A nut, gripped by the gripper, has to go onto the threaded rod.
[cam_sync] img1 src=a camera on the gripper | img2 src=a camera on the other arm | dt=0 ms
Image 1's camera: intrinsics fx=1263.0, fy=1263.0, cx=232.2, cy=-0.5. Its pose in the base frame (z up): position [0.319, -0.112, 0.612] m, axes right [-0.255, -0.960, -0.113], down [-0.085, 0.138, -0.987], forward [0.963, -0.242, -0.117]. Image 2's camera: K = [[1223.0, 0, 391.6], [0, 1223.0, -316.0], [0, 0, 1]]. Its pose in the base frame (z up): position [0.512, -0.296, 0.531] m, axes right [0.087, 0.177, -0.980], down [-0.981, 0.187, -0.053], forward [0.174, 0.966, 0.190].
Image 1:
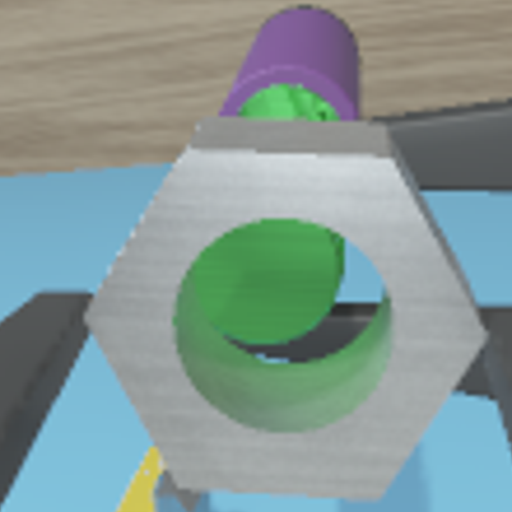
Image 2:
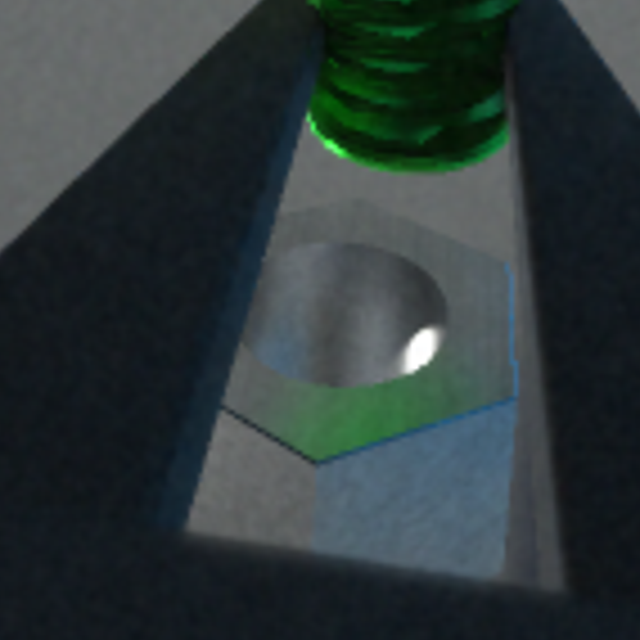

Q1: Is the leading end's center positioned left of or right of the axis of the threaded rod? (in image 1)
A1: Right

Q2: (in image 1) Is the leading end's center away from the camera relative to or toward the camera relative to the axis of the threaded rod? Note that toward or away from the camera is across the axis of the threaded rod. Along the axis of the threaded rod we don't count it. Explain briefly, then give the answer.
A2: Image 1: leading end at [289, 270], threaded rod at [261, 268]
Image 2: leading end at [340, 308], threaded rod at [411, 119]
Let g be the gap along the axis, d the offset away from image 1's camera, and s the offset to the right in image 1
s ≈ 3.7 mm
In image 1 it looks -0.5 mm out along the axis: 0.33 g + 0.94 d - 0.03 s = -0.5
In image 2 it looks 20.1 mm out along the axis: 0.87 g - 0.06 d + 0.49 s = 20.1
Solving: g = 20.5 mm, d = -7.6 mm
=> Toward

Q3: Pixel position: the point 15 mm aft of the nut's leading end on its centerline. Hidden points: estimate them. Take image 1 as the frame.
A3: [284, 310]

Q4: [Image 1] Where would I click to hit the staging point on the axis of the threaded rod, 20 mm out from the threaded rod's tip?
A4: [250, 320]

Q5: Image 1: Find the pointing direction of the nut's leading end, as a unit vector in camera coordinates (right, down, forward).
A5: [0.08, -0.09, 0.99]

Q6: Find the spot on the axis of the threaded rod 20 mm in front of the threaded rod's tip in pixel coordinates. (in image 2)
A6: [405, 280]

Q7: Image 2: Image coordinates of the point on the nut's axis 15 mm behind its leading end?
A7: [334, 427]

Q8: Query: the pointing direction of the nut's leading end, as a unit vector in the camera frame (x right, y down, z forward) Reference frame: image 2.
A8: [0.06, -0.99, -0.16]

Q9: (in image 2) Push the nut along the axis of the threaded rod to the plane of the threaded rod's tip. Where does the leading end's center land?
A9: [345, 138]

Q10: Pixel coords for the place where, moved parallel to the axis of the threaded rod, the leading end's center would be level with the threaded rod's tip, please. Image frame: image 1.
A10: [295, 222]
